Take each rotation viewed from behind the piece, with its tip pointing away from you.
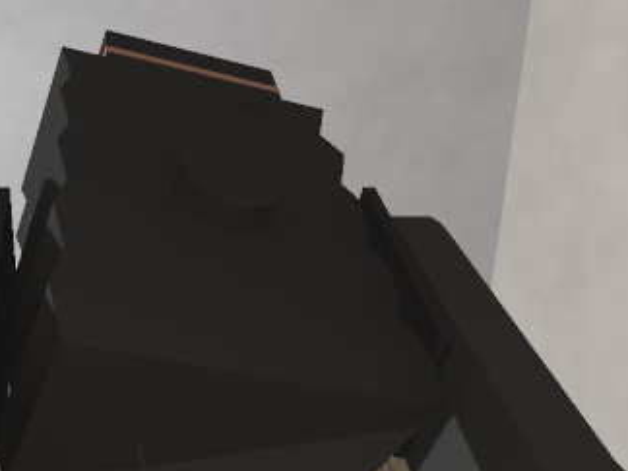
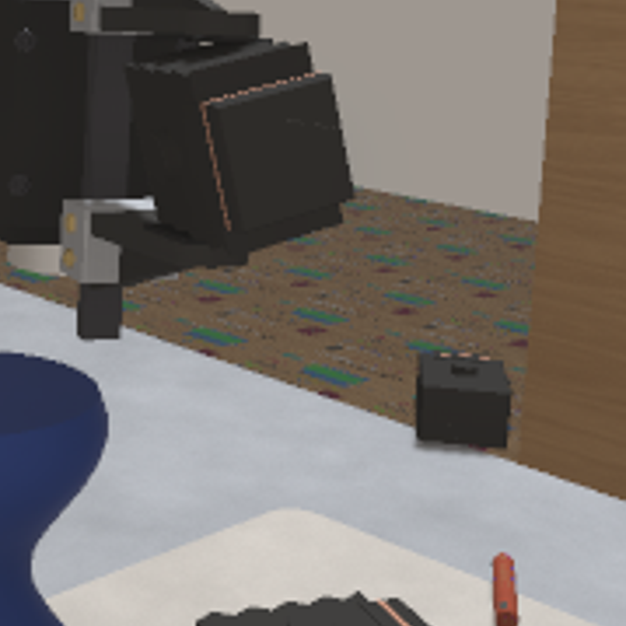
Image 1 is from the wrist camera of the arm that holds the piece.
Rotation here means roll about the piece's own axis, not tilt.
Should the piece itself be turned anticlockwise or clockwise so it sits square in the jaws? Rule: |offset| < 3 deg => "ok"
Anticlockwise

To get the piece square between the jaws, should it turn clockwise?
No

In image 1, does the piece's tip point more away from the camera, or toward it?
Away
